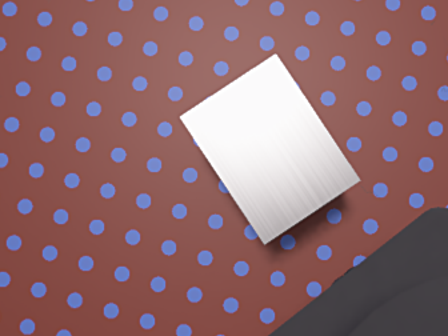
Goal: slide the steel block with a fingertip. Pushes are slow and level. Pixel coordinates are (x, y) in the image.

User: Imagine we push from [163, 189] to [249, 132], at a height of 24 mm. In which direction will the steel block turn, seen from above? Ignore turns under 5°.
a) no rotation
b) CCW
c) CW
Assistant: c

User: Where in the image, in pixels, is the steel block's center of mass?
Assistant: [270, 153]

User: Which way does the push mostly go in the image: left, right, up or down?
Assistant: right
